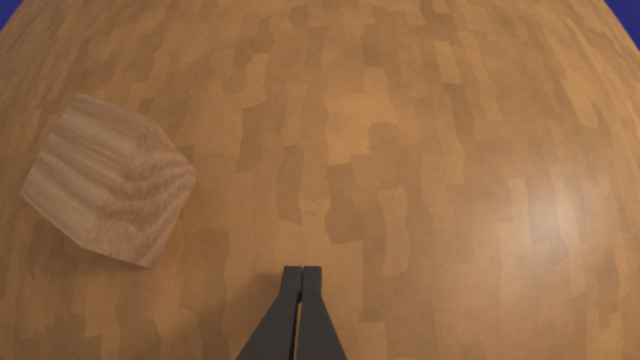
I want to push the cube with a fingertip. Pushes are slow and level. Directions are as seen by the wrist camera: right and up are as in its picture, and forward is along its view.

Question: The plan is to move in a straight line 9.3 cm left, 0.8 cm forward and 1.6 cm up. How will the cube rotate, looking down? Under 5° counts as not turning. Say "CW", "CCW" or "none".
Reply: CW

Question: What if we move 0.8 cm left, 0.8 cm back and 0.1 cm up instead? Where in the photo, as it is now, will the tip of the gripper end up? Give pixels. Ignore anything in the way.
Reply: (283, 275)
